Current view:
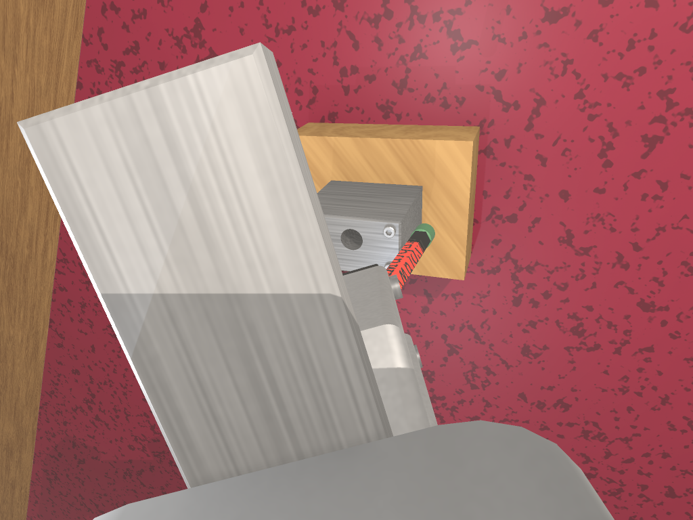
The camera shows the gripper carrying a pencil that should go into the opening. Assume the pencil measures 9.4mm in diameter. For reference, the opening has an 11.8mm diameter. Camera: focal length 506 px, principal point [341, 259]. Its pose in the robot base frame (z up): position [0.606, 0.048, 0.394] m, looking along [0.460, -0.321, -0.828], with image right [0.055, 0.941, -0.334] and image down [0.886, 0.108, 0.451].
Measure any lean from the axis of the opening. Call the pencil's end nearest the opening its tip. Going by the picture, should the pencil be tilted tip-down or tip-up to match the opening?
tip-up

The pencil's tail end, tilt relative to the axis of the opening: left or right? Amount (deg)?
0°
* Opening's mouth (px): [351, 239]

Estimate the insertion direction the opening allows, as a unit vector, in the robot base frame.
[0.00, 0.00, -1.00]
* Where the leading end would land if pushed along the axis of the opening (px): [429, 224]
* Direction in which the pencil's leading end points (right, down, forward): [0.33, -0.32, 0.89]
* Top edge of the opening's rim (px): [351, 229]

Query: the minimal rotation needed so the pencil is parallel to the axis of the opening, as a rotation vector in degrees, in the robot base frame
[0, 8, 0]
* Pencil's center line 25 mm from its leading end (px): [413, 249]

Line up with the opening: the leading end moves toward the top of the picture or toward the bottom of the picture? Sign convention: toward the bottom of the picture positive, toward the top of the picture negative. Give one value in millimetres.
14.3

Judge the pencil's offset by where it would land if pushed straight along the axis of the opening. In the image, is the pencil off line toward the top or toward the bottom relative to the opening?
Toward the top
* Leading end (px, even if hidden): [425, 232]
